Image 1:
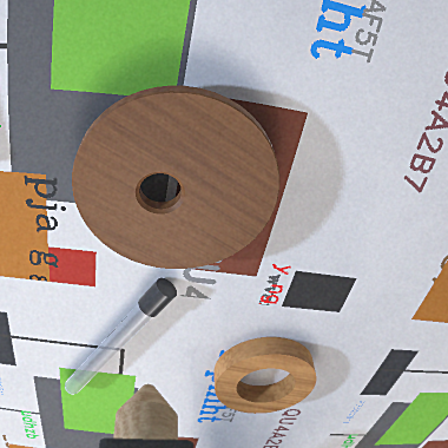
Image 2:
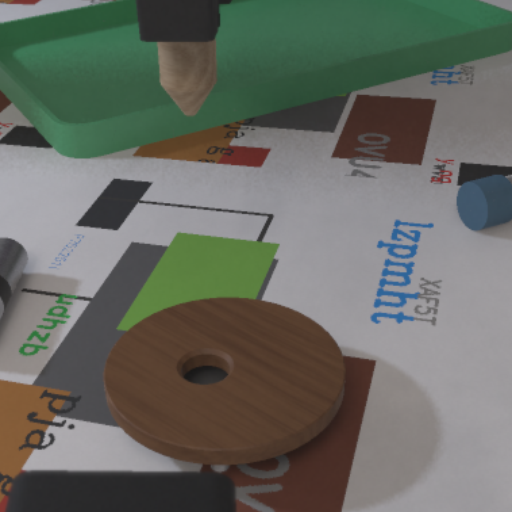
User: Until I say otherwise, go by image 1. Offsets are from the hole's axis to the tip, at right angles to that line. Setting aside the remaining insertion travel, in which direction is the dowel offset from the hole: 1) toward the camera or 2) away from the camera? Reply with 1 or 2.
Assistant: 2
